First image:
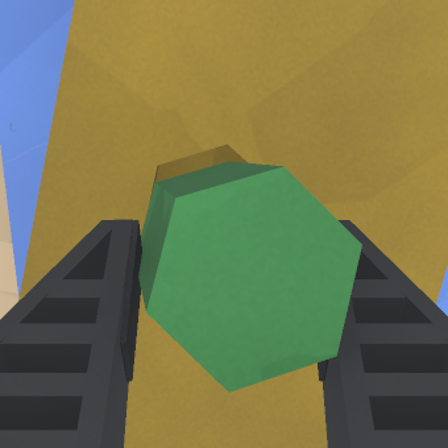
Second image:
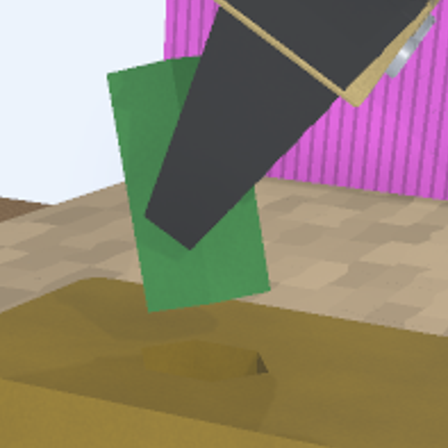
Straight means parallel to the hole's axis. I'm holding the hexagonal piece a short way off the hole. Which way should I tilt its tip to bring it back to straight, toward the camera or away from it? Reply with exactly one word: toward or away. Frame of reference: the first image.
toward
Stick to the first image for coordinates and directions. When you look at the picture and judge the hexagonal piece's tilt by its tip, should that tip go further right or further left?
The tip should go further right.
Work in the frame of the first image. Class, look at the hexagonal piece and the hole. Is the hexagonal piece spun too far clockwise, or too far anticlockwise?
clockwise
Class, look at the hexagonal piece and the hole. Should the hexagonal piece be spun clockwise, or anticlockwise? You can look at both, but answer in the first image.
anticlockwise
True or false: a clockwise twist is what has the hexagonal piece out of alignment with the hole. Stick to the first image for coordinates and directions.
True
